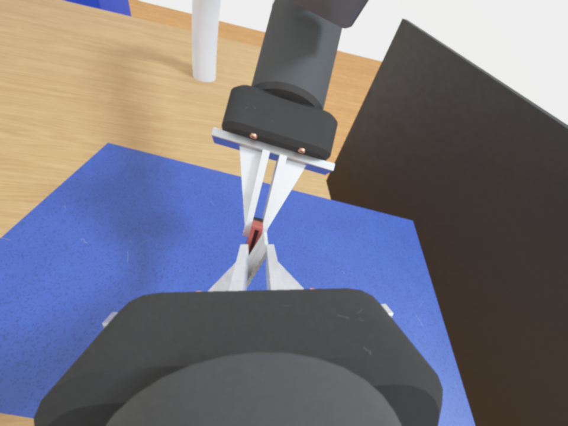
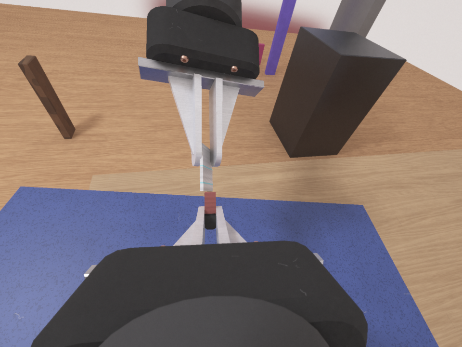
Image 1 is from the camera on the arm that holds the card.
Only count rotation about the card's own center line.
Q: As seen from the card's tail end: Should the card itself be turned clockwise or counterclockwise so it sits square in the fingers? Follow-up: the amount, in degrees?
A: Counterclockwise, 29.6 deg
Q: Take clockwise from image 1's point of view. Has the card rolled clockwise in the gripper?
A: Yes
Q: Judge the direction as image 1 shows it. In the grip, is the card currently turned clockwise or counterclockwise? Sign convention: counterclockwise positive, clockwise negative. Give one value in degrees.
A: -29.6
